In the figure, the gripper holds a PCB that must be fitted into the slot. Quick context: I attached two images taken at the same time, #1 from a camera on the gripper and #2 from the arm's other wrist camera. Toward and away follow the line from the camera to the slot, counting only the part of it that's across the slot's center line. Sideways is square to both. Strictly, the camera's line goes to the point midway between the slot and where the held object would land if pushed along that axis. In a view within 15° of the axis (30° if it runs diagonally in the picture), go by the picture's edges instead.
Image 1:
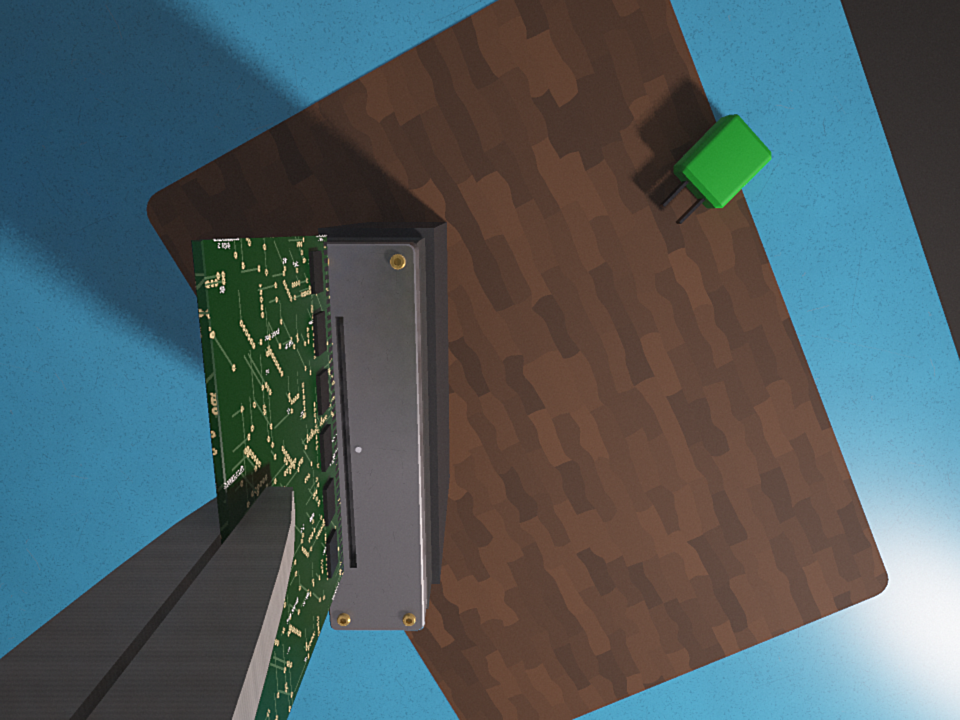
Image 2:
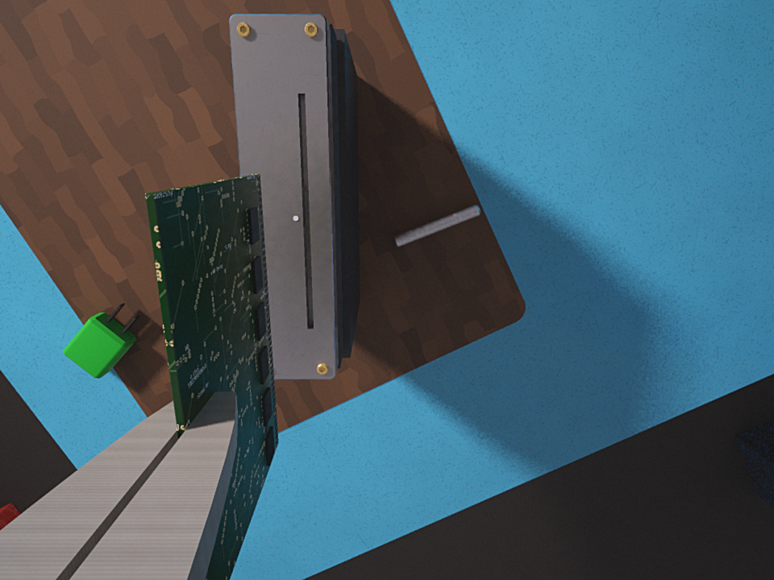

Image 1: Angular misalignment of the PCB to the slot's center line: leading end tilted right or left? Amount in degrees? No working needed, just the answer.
1 degree right

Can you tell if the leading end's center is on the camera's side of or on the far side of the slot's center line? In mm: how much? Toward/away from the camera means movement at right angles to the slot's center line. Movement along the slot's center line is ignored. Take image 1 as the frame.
28 mm to the camera's side

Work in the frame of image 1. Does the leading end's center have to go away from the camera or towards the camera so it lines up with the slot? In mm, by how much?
28 mm away

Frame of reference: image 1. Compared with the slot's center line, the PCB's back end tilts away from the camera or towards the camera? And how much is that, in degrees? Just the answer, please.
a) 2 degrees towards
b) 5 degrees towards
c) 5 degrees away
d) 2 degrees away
a

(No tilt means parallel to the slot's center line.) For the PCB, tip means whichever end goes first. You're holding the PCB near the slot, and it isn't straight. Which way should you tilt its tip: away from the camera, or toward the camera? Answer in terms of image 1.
toward

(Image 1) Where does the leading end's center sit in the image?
(333, 413)

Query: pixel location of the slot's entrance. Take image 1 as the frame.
(346, 449)

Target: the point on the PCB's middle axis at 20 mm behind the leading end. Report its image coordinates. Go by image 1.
(313, 439)

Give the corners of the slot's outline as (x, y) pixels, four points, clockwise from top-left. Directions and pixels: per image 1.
(335, 320), (343, 320), (356, 564), (349, 564)

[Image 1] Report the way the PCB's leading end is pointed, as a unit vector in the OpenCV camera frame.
[0.00, -0.22, 0.98]

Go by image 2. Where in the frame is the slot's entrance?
(306, 218)

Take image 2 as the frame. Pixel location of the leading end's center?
(267, 319)

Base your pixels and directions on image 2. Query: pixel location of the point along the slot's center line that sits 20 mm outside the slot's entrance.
(297, 223)

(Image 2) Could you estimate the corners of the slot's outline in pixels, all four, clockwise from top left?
(298, 97), (305, 97), (313, 326), (307, 326)

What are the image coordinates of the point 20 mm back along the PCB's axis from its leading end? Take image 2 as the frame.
(251, 342)

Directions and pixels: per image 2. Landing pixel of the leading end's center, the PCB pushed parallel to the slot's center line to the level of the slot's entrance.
(292, 287)

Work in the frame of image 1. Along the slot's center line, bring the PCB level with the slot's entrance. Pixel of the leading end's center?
(362, 370)
